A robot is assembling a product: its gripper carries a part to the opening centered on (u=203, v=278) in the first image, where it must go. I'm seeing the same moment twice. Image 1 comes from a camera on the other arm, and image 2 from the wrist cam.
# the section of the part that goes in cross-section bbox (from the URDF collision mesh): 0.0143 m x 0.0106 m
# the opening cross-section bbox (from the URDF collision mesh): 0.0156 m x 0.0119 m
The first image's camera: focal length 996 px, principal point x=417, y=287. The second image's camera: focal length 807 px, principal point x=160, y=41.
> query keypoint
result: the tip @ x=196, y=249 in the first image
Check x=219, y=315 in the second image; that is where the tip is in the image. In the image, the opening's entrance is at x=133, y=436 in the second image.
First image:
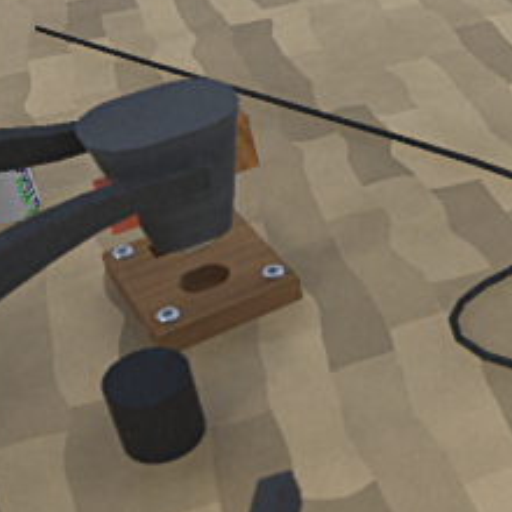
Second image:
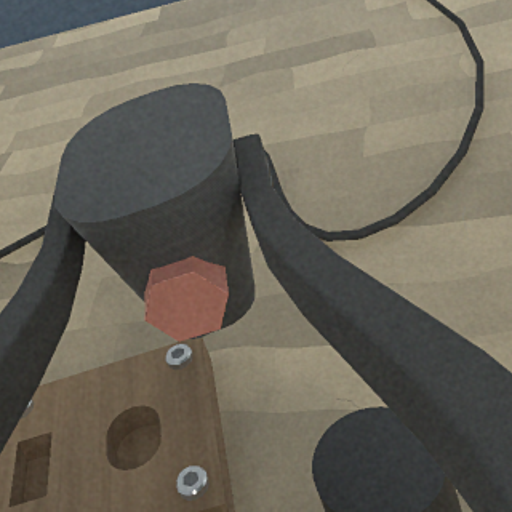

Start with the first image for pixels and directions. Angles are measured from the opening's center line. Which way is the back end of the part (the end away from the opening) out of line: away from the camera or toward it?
Away from the camera
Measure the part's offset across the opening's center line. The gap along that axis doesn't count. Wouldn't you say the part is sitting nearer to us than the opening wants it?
Yes
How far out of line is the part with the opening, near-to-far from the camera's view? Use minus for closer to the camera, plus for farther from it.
-27.7 mm
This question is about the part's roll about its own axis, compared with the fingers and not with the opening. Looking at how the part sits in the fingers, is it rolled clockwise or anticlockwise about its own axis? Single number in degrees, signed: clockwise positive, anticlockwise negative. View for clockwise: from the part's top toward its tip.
0
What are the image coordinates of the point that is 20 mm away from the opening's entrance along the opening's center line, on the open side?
x=189, y=221
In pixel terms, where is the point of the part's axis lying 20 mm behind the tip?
x=177, y=180
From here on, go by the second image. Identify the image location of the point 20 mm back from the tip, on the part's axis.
x=181, y=230
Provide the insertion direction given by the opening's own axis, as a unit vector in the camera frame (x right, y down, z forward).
[0.33, 0.88, 0.36]
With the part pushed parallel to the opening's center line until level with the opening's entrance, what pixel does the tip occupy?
x=263, y=425
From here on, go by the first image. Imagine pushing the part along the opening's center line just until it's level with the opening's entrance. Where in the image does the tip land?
x=218, y=334
